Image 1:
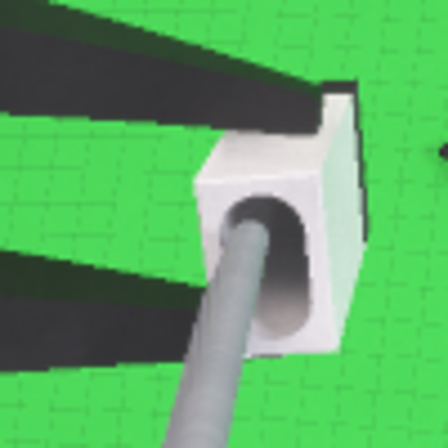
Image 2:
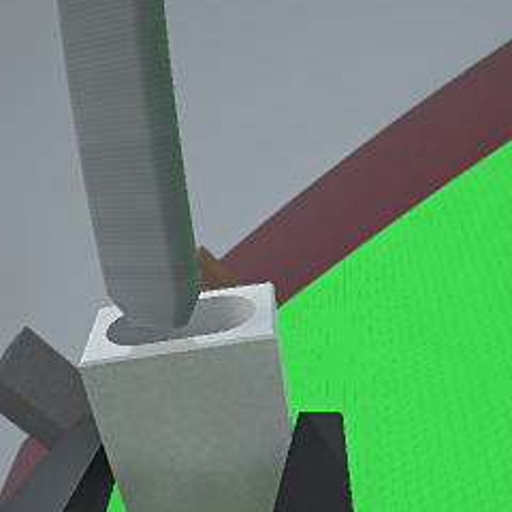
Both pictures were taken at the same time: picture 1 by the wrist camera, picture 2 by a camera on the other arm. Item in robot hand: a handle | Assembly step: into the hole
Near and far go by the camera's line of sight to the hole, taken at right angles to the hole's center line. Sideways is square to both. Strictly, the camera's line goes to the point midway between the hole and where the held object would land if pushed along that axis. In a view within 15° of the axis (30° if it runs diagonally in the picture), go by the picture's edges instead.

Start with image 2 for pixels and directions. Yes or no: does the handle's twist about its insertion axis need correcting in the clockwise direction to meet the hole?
No
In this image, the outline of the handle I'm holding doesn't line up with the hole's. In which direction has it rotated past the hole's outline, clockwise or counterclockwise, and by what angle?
Clockwise, 29°.
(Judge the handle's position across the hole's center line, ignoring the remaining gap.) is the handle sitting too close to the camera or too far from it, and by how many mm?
too close to the camera, 2.5 mm
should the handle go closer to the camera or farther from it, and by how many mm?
farther from the camera, 2.5 mm
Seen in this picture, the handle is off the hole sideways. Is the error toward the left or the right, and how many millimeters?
Toward the left, 2.4 mm
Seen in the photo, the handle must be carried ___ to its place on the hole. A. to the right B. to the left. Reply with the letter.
A
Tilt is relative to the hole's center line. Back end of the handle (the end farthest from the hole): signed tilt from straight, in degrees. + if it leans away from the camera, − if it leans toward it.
4°
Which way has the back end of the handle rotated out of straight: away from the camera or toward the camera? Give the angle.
Away from the camera, 4°
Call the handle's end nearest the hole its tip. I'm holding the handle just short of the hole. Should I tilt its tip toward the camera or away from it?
Away from the camera.
